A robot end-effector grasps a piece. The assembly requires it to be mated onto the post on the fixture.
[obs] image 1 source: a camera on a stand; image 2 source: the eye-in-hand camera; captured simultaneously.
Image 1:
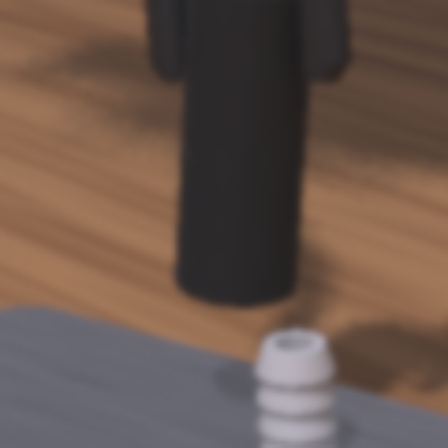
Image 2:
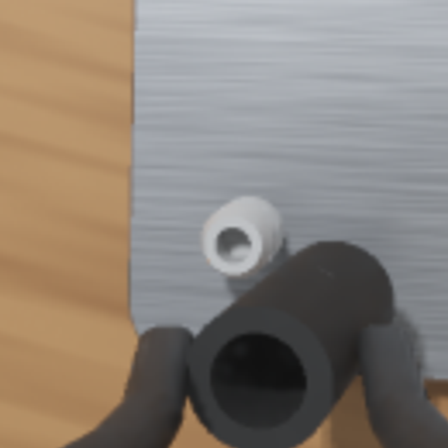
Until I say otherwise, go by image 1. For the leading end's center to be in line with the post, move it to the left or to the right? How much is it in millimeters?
right, 5.9 mm
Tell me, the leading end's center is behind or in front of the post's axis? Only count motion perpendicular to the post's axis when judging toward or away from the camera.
behind
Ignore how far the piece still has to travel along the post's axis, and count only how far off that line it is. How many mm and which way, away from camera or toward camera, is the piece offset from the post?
11.4 mm away from the camera.
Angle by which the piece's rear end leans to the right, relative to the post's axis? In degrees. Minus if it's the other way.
6
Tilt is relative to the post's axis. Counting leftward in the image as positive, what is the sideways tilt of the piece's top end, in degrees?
-6°
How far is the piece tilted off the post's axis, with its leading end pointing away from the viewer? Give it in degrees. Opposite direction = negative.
2
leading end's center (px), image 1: (235, 285)
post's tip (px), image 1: (294, 343)
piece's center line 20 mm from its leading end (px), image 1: (245, 110)
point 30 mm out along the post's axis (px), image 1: (280, 65)
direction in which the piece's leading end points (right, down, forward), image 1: [-0.04, 0.95, 0.29]
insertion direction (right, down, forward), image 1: [0.07, 0.96, 0.26]
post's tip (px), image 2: (232, 245)
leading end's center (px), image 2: (334, 300)
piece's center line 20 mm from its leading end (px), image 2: (294, 343)
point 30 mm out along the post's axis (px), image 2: (180, 291)
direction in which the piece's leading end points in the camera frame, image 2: [0.23, -0.15, 0.96]
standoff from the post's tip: 2.3 mm
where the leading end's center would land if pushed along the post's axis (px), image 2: (336, 296)
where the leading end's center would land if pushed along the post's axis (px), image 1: (236, 304)
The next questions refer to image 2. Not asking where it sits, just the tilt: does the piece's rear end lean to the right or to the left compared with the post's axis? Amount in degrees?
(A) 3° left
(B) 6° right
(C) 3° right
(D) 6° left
D
